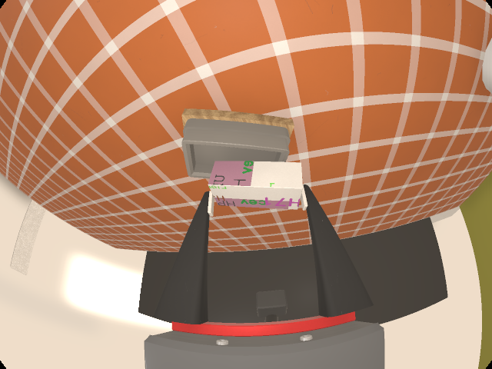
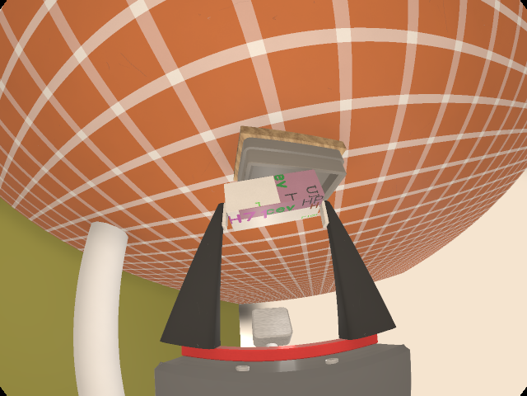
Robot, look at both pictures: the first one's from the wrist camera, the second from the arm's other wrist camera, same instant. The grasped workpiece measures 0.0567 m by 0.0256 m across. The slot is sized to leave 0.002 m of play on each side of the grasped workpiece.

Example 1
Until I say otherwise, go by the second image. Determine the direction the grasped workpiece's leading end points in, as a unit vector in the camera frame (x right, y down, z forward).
[-0.18, -0.82, 0.54]
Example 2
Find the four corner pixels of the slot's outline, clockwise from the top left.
[253, 168], [339, 176], [322, 200], [247, 195]
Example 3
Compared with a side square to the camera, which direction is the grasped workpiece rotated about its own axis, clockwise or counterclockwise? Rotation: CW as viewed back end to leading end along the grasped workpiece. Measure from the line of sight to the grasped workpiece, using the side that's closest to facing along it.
clockwise
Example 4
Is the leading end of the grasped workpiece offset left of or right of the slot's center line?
left
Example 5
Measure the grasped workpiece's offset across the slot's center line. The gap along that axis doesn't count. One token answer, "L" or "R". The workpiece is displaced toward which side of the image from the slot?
L
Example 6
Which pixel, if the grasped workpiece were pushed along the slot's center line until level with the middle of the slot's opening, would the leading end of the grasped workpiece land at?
[269, 182]
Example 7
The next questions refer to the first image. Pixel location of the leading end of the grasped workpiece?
[258, 173]
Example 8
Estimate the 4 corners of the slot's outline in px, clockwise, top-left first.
[188, 146], [281, 154], [271, 180], [193, 174]
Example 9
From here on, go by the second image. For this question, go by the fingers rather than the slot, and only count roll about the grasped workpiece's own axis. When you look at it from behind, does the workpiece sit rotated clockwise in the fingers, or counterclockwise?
counterclockwise
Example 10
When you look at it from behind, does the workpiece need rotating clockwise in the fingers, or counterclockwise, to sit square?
clockwise
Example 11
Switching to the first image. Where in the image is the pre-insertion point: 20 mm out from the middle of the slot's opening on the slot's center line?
[232, 188]
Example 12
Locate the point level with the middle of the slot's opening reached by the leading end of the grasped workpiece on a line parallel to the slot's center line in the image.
[258, 168]
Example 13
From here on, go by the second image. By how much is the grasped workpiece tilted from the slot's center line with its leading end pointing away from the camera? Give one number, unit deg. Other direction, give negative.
-2
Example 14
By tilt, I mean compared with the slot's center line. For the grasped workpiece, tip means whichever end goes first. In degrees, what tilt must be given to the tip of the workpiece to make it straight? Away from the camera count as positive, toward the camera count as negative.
+2°
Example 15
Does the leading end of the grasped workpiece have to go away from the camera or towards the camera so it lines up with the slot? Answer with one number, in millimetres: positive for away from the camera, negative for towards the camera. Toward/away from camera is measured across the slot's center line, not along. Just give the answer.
7.9
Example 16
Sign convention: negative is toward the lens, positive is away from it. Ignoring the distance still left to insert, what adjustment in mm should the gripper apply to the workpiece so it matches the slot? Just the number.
7.9
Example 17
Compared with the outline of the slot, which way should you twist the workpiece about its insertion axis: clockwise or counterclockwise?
Twist it clockwise.
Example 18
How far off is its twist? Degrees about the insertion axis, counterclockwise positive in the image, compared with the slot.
+14
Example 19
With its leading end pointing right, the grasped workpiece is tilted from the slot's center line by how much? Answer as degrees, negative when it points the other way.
-6
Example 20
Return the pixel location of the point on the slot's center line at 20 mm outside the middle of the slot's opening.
[298, 210]
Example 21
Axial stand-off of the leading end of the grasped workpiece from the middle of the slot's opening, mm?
4.5 mm
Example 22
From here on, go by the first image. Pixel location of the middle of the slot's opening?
[233, 164]
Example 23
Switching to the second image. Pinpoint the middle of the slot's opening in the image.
[293, 186]
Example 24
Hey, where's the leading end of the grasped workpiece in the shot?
[270, 188]
